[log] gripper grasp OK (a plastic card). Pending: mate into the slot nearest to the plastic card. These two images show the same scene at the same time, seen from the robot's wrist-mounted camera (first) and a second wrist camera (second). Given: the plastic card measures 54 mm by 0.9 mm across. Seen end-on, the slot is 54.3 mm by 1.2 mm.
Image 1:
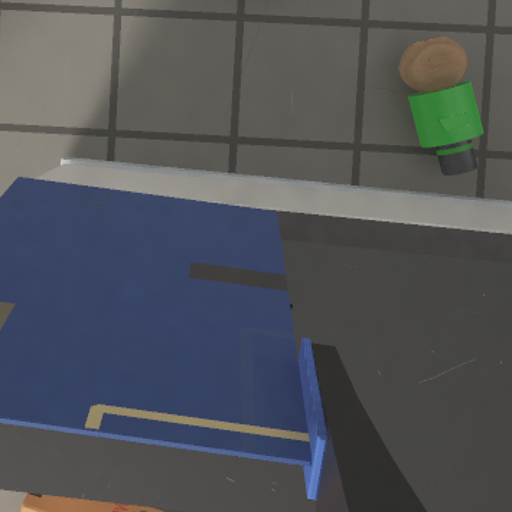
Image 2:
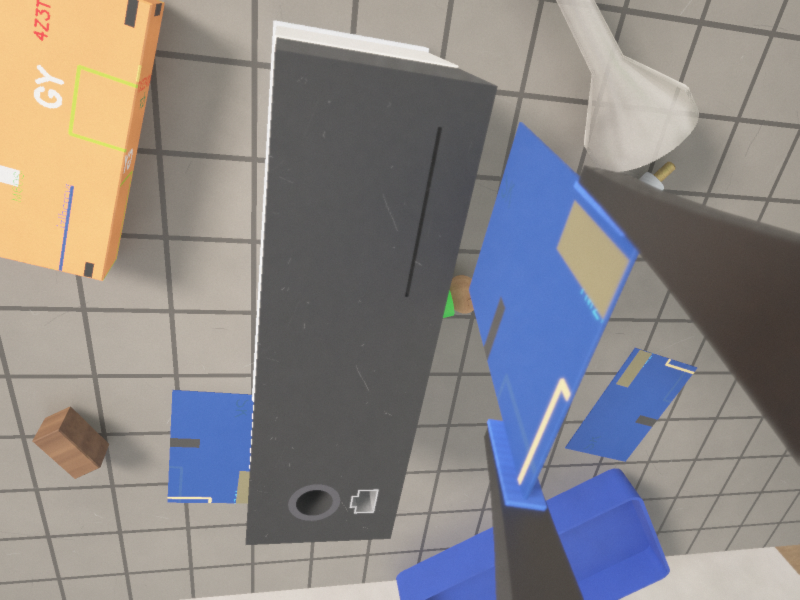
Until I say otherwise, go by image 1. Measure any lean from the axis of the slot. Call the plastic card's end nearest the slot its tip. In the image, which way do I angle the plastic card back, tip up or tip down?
Tip down
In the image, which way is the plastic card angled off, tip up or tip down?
Tip up
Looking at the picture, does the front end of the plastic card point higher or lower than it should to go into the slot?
higher
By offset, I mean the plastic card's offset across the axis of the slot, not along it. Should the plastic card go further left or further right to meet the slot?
right
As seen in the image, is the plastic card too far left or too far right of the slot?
Too far left
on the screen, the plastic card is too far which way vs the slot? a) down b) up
b
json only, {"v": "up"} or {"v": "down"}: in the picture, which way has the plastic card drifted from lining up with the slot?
{"v": "up"}
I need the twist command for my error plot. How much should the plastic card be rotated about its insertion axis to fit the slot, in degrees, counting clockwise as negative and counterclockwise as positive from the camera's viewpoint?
2°
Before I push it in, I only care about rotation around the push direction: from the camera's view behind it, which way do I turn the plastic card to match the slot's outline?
Counterclockwise
